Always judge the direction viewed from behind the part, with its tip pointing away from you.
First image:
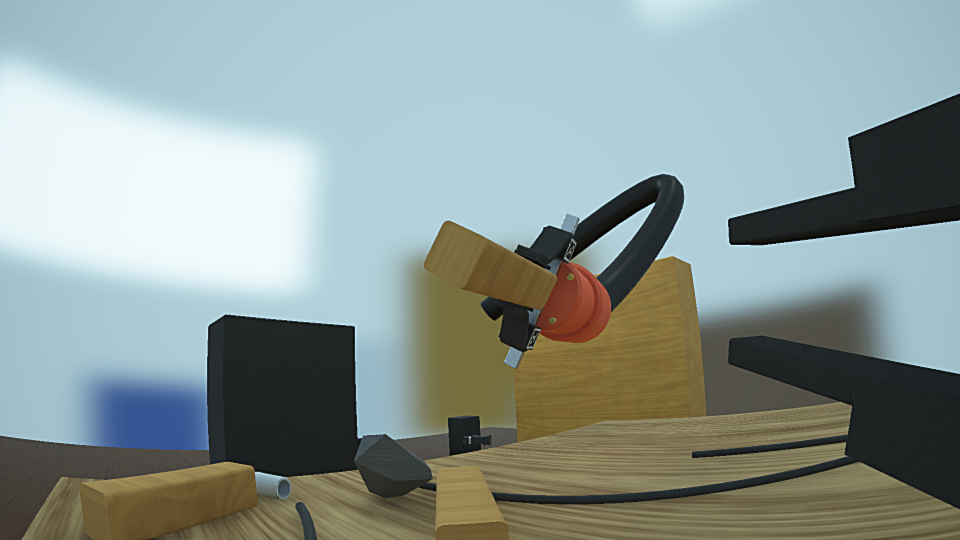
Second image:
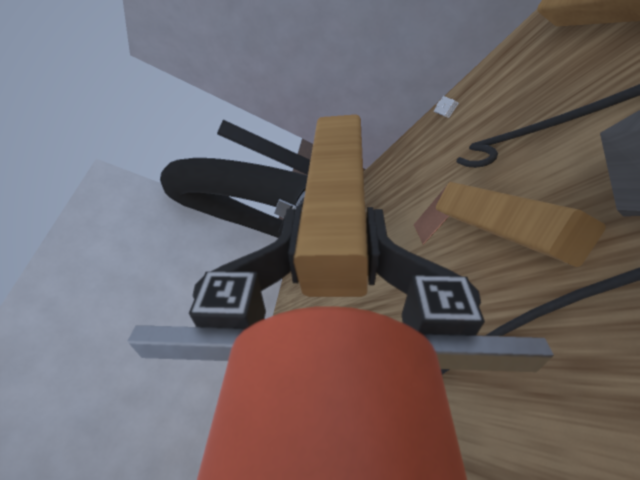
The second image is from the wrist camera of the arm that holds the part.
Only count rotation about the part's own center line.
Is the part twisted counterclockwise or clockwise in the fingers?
counterclockwise
